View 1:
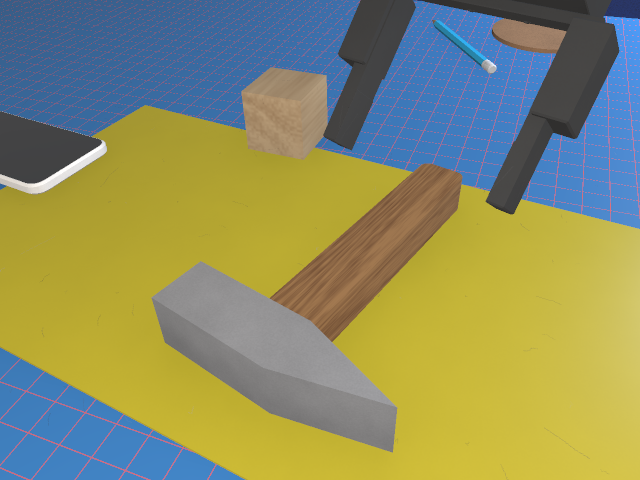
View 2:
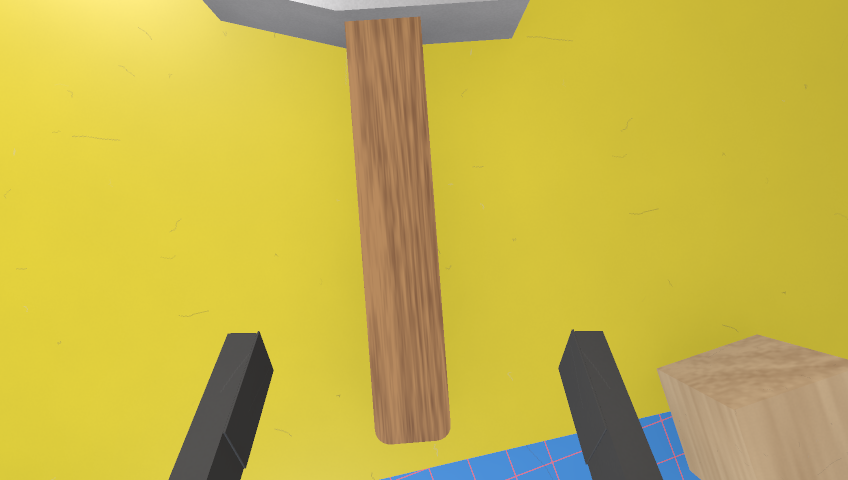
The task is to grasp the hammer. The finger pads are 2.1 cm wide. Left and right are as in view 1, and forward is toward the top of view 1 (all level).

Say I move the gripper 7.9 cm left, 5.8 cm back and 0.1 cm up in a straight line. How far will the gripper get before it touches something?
All the way
